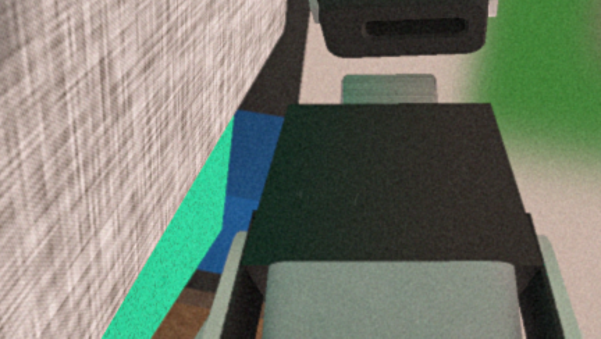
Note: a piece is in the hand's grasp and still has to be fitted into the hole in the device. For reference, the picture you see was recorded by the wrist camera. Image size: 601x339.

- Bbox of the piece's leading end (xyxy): [343, 73, 434, 83]
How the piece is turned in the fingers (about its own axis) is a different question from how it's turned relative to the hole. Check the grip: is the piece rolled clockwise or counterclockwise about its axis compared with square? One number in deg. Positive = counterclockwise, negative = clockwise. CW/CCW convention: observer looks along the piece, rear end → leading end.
1
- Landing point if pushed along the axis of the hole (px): [388, 34]
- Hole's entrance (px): [414, 29]
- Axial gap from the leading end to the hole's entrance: 13.1 mm
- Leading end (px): [388, 78]
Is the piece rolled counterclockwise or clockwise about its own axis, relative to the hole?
Clockwise
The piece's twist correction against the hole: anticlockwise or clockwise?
The twist correction is anticlockwise.
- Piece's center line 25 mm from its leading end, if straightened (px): [389, 177]
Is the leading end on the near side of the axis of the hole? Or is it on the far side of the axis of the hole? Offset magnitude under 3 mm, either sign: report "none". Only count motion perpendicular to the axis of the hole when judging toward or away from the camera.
none
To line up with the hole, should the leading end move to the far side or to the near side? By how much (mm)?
Near side, 2.1 mm
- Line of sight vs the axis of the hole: 56 deg
